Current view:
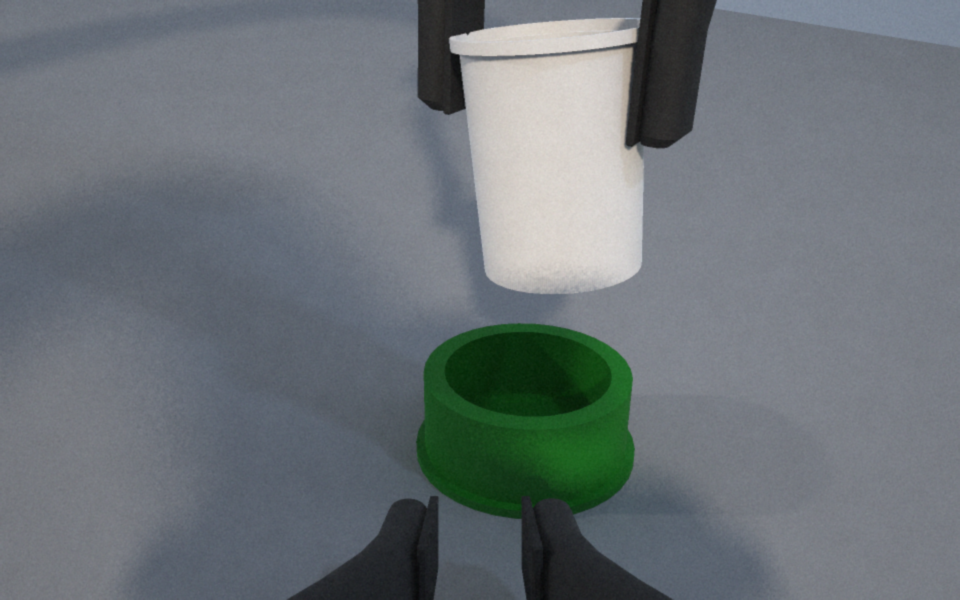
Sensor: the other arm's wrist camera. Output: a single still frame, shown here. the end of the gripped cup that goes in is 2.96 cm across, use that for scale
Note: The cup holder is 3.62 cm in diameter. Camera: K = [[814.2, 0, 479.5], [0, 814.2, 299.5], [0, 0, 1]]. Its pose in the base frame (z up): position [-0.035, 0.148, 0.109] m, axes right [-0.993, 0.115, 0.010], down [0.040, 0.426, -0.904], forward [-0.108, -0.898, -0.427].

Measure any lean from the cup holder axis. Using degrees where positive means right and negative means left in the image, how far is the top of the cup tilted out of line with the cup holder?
-6°

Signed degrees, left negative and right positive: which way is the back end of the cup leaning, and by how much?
-6°

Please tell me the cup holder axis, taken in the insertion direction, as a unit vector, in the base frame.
[0.00, 0.00, -1.00]

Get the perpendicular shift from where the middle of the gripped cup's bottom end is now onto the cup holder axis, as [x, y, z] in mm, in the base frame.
[3.8, -10.9, 0.0]

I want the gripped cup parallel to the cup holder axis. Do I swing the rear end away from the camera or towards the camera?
Towards

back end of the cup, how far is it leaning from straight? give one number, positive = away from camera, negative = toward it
+2°

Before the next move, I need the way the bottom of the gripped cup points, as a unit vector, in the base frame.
[-0.09, 0.06, -0.99]

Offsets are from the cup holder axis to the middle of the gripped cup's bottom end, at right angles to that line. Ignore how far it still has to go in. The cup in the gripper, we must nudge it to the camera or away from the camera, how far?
Away from the camera, 9.9 mm.

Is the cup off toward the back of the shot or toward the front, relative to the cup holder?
Toward the front

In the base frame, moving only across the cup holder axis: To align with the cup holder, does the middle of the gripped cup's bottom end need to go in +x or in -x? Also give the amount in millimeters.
3.8 mm +x

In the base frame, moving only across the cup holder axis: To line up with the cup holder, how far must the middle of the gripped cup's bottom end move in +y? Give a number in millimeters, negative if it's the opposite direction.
-10.9
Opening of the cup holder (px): [527, 370]
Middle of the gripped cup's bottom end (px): [562, 264]
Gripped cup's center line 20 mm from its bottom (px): [557, 160]
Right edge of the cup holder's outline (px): [611, 374]
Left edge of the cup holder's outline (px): [445, 365]
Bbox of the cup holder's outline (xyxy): [444, 331, 611, 416]
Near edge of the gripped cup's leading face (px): [562, 294]
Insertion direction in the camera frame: [-0.01, 0.90, 0.43]
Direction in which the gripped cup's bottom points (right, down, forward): [0.08, 0.92, 0.38]
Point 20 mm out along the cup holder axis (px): [531, 286]
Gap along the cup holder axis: 29.4 mm
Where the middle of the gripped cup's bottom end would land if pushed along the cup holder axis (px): [554, 396]
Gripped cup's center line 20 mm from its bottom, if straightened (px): [568, 161]
